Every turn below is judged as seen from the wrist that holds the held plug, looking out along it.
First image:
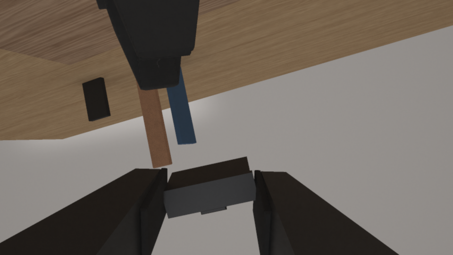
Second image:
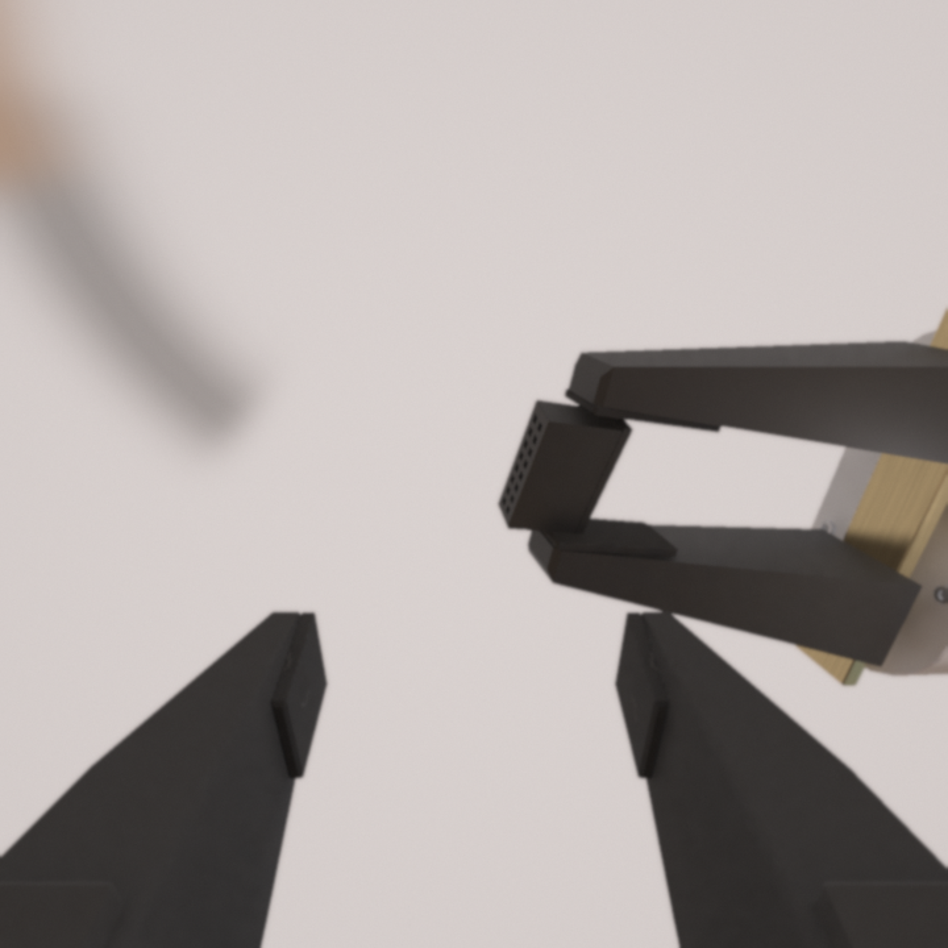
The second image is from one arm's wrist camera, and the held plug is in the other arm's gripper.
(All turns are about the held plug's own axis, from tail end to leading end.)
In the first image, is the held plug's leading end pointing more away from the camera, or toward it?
Away
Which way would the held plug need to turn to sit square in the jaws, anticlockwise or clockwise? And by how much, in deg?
Clockwise, 14 deg
